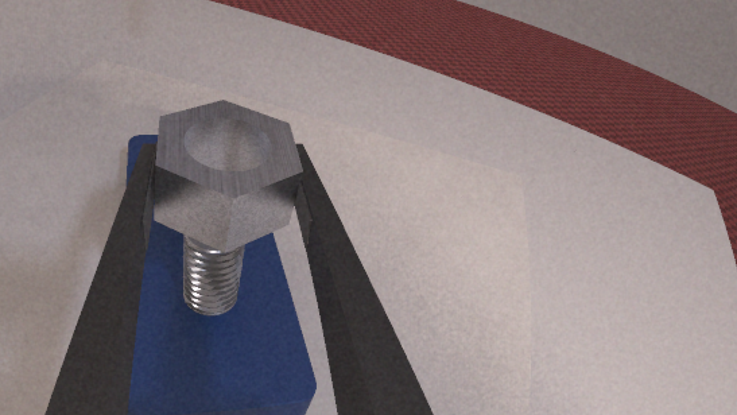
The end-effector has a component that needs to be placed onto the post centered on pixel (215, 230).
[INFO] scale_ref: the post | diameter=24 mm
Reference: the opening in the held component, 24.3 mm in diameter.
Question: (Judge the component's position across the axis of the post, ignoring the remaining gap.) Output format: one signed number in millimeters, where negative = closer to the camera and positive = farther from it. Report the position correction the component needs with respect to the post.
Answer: 22.3
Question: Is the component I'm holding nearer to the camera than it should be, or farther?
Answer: It's nearer than it should be.
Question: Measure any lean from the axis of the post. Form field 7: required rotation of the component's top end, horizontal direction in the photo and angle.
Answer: Left, 2.7°
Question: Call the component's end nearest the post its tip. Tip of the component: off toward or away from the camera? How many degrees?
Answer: Away, 3.5°
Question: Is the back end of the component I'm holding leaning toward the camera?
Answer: Yes.
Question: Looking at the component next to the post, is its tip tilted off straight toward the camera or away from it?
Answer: Its tip is tilted off away from the camera.
